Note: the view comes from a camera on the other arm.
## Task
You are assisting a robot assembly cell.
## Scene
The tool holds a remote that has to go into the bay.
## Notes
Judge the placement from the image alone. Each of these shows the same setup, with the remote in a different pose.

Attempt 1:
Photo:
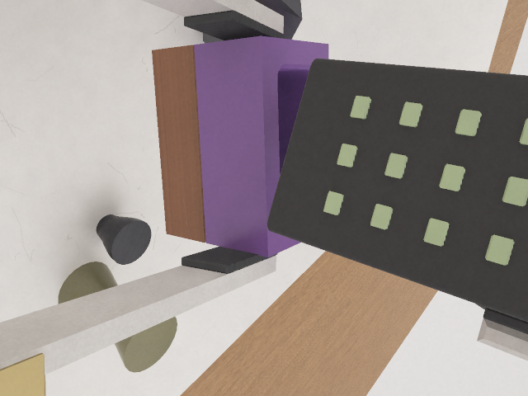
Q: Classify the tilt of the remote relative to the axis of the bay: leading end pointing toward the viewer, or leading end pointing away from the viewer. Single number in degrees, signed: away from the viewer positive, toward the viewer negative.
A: -1.3

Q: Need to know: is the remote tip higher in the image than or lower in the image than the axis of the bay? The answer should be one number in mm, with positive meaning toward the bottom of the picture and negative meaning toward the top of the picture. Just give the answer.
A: 1.3

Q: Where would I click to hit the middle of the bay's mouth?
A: [299, 145]

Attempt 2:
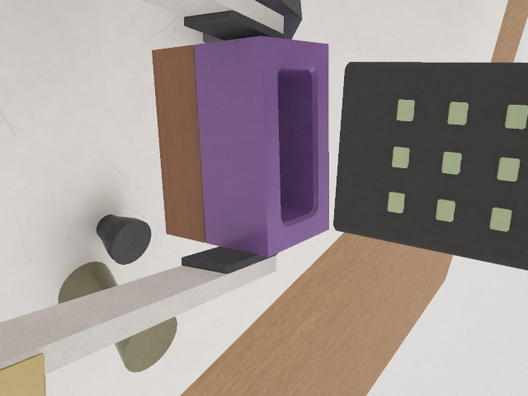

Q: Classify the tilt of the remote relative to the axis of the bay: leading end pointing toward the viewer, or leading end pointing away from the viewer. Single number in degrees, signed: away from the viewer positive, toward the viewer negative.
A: -5.6

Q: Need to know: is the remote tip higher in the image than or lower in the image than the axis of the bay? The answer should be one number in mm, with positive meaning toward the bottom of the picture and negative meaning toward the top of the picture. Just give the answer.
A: -0.2

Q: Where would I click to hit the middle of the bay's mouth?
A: [299, 145]

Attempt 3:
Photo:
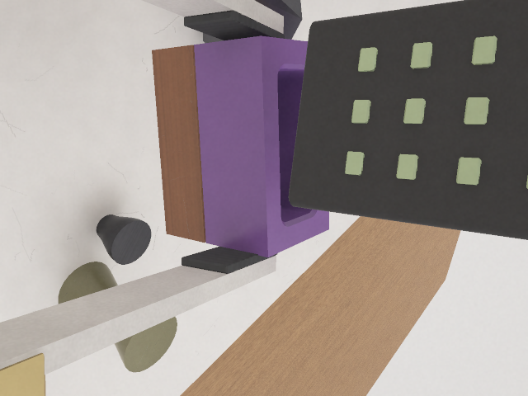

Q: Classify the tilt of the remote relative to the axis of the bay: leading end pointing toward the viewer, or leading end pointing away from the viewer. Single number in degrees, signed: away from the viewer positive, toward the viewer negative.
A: 0.0

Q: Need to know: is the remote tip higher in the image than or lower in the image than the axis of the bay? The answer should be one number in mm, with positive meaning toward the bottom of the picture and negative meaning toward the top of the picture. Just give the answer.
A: -7.5

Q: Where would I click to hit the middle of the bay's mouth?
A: [299, 145]

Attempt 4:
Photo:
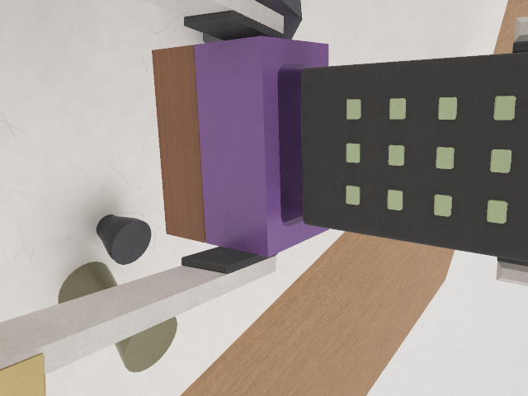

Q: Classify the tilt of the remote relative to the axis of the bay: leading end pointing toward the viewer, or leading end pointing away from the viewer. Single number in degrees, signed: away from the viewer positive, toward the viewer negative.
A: 0.0

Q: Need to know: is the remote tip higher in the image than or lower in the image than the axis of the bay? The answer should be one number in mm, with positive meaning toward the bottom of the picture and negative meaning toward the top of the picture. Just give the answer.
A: 0.0

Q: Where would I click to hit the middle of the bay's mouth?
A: [299, 145]

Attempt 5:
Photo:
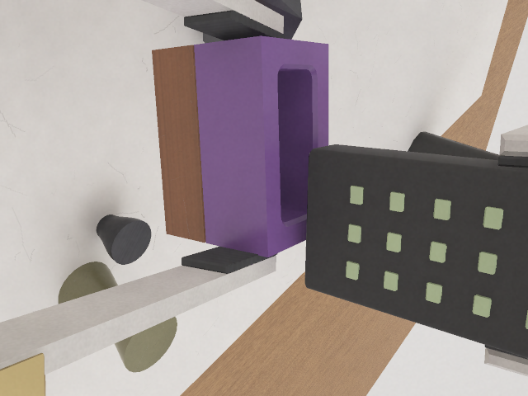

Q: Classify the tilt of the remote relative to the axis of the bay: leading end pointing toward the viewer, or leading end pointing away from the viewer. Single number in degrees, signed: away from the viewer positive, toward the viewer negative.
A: -0.7

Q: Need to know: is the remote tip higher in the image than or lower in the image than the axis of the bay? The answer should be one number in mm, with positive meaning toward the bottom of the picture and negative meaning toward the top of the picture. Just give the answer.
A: 21.5

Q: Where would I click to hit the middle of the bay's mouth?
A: [299, 145]

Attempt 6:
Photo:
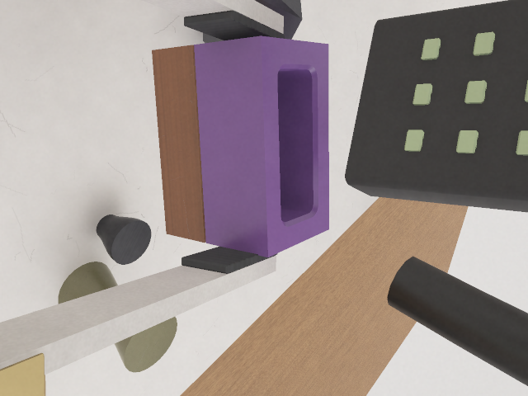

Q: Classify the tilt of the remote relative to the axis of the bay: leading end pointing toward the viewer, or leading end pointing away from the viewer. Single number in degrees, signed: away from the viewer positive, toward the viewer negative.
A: 1.4

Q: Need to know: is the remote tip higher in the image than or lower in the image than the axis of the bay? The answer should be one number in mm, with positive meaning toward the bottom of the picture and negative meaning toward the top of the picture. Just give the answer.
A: -10.7

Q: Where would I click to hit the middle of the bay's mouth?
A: [299, 145]

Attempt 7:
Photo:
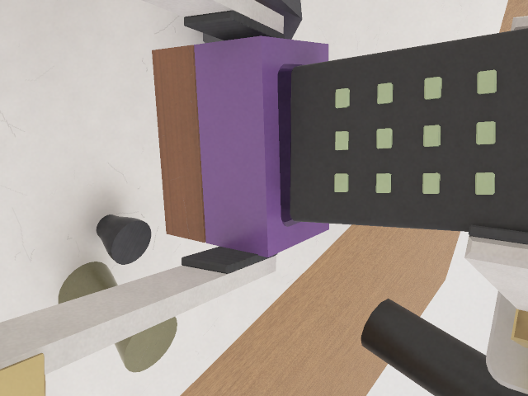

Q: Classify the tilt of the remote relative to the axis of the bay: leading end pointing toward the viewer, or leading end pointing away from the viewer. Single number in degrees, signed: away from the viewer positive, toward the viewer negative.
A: -2.2

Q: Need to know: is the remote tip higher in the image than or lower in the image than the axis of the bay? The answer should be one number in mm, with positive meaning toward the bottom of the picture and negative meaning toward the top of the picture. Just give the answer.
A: -0.1

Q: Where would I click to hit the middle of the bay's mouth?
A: [299, 145]

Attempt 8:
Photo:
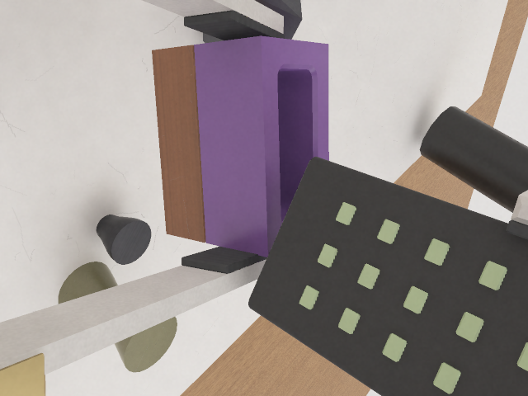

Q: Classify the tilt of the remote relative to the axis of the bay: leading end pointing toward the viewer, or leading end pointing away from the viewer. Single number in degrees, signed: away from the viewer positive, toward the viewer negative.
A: 1.5

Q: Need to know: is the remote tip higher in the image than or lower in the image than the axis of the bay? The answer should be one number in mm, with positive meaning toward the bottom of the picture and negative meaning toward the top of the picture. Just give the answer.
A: 26.9

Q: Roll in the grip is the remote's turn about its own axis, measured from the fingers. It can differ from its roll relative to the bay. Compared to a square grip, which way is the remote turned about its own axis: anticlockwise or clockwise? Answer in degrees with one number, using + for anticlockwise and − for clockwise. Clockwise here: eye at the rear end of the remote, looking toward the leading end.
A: -24.2

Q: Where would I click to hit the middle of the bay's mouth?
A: [299, 145]
